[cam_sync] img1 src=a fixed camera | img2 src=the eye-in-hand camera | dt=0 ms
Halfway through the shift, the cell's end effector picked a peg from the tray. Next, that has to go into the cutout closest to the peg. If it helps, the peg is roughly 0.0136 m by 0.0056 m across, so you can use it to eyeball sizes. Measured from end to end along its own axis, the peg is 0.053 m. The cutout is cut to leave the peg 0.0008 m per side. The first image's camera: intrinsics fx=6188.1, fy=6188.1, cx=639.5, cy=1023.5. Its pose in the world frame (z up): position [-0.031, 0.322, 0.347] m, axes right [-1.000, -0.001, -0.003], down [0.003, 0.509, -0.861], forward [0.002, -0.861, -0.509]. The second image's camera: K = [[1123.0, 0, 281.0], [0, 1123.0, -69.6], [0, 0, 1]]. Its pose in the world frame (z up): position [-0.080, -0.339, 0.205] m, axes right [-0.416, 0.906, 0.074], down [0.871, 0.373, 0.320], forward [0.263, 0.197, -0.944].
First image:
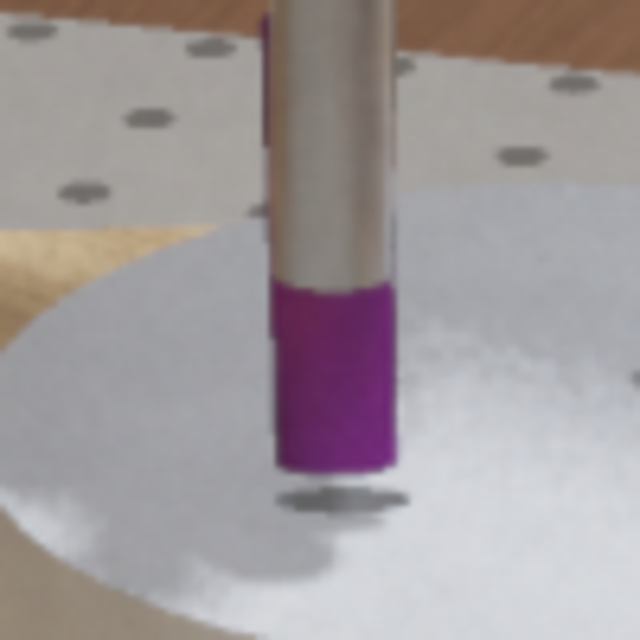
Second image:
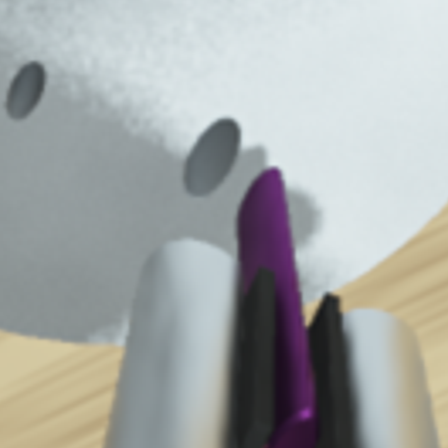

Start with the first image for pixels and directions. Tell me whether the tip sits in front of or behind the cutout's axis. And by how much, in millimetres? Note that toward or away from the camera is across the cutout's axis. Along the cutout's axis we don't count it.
7.8 mm in front
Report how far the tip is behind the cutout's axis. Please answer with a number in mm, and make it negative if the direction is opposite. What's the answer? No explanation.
-7.8
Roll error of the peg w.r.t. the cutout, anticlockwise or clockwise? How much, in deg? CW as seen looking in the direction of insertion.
1.2° anticlockwise
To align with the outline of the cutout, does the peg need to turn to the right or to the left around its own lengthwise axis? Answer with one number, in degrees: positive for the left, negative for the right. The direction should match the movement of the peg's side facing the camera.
1.2
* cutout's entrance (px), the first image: [342, 498]
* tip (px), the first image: [336, 468]
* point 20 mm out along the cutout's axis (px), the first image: [337, 333]
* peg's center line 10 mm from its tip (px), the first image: [334, 384]
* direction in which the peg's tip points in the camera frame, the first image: [0.00, 0.86, 0.51]
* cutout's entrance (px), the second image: [212, 158]
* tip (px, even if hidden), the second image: [259, 200]
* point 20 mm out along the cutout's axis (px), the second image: [214, 230]
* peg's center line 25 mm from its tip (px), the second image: [270, 302]
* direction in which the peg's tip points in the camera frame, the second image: [-0.08, -0.32, 0.94]
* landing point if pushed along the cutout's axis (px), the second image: [256, 175]
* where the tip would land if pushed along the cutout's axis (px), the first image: [338, 529]
